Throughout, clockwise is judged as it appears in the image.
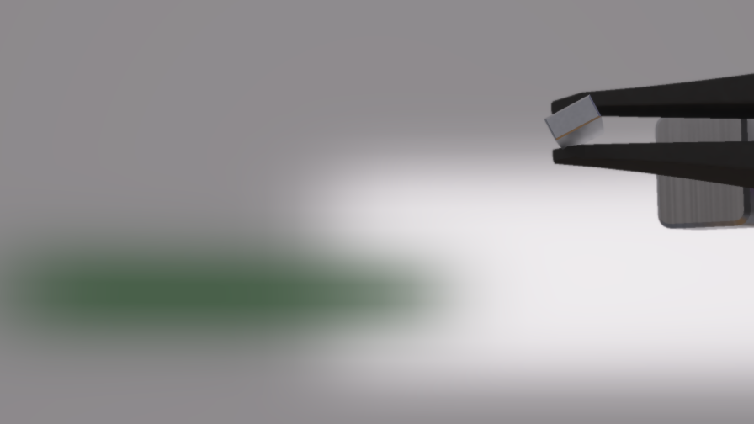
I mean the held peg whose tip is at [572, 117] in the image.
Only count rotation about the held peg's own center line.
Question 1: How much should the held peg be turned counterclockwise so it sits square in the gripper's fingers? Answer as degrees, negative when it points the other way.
-26

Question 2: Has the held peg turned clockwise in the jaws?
no
